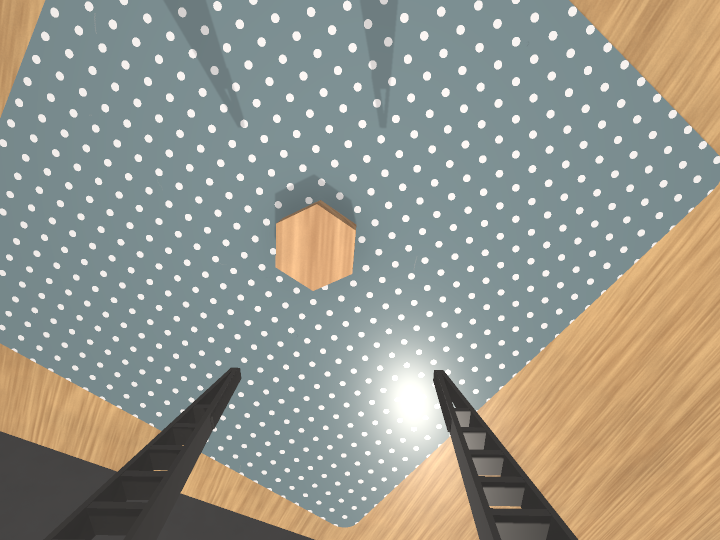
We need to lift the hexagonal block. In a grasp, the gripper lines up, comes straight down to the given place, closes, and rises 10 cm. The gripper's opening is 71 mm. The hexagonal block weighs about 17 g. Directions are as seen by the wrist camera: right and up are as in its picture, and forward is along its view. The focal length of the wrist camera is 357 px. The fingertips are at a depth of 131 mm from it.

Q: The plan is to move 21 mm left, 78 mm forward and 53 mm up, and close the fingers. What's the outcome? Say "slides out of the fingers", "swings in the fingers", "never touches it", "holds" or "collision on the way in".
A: holds
